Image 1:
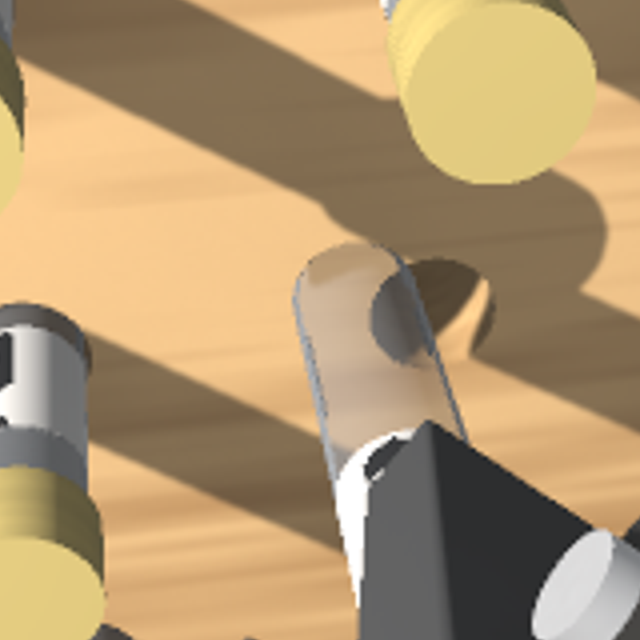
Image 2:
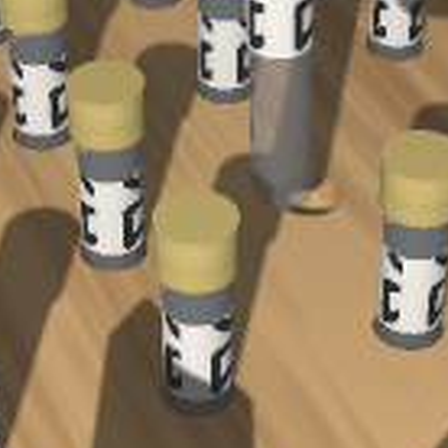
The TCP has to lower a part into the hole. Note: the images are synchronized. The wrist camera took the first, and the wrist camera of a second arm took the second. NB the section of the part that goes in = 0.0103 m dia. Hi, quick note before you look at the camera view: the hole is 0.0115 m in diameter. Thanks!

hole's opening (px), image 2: (309, 195)
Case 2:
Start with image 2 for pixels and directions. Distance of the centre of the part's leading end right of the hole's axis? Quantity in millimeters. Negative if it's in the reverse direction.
-4.3
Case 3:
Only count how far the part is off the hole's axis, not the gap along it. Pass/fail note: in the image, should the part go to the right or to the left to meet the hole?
To the right
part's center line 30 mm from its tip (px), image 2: (280, 39)
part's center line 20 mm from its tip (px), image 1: (388, 419)
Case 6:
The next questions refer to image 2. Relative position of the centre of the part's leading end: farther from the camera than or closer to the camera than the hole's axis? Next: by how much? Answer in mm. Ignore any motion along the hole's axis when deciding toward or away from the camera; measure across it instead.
closer, 11.1 mm
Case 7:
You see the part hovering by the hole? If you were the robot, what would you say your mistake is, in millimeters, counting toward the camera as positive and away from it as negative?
+11.1 mm
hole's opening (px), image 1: (432, 315)
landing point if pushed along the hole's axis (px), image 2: (282, 235)
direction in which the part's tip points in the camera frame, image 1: [-0.17, -0.58, 0.80]
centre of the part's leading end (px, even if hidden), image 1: (353, 293)
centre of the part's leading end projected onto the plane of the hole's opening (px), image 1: (339, 236)
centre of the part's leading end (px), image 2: (283, 190)
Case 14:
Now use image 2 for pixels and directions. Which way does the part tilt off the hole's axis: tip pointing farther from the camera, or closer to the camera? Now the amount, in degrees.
farther, 1°
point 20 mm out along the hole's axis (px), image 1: (471, 440)
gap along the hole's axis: 9.7 mm
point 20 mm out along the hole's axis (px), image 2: (312, 101)
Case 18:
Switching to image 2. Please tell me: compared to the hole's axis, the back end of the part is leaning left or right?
left
